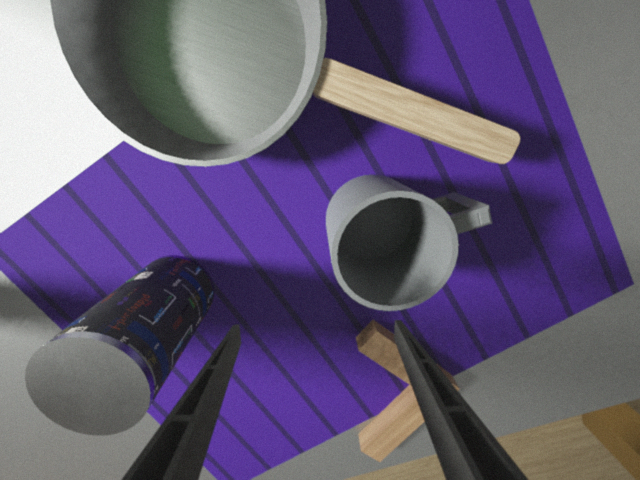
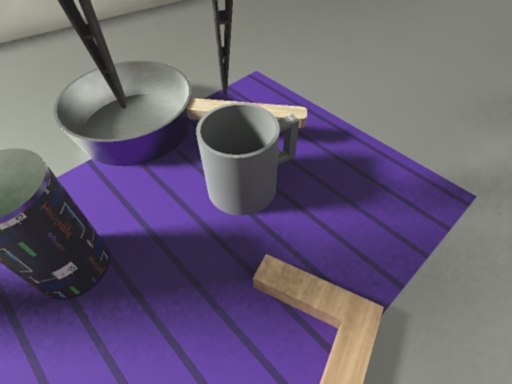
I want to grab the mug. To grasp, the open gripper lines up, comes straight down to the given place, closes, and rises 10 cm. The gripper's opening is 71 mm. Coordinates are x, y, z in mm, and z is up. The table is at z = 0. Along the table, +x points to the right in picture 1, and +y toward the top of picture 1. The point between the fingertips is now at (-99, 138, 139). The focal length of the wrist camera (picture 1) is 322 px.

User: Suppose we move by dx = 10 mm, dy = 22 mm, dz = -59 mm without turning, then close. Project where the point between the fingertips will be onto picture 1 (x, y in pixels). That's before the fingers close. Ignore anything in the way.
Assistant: (332, 246)

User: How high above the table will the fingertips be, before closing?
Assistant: 80 mm

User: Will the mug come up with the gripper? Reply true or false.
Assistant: true

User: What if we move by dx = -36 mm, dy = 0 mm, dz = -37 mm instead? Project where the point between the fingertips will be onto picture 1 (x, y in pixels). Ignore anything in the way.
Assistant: (253, 295)

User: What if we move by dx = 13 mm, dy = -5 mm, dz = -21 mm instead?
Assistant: (341, 317)
